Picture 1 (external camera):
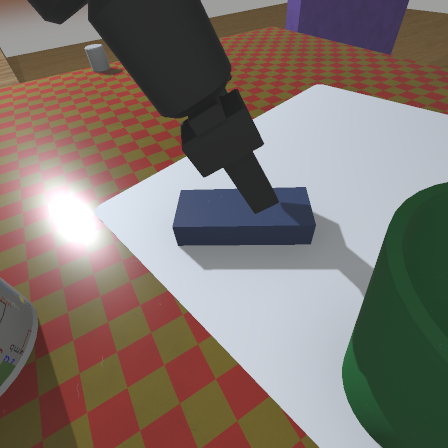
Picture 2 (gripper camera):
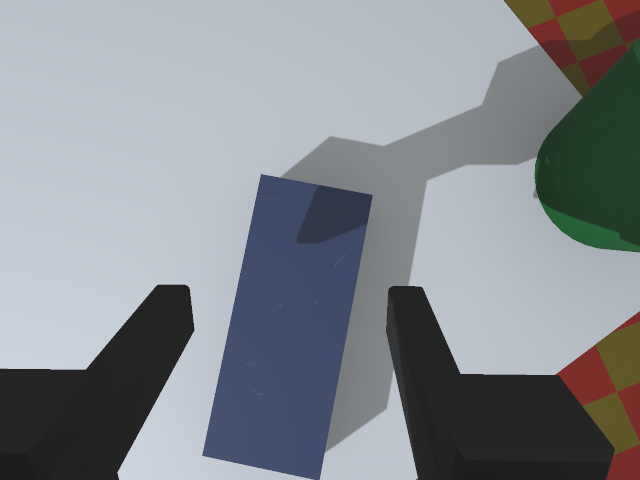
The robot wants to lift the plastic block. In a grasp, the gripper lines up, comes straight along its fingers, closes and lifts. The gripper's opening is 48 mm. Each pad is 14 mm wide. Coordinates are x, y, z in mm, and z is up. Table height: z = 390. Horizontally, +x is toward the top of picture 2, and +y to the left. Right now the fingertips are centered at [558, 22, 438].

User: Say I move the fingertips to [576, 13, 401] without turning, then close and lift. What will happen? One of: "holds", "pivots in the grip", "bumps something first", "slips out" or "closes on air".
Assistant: bumps something first

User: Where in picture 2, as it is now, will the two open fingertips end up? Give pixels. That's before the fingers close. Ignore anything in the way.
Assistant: [254, 249] and [399, 250]

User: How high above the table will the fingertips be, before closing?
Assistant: 11 mm

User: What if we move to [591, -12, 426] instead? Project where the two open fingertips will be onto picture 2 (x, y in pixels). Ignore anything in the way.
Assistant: [328, 190] and [502, 191]

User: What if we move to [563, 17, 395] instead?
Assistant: [244, 286] and [384, 287]
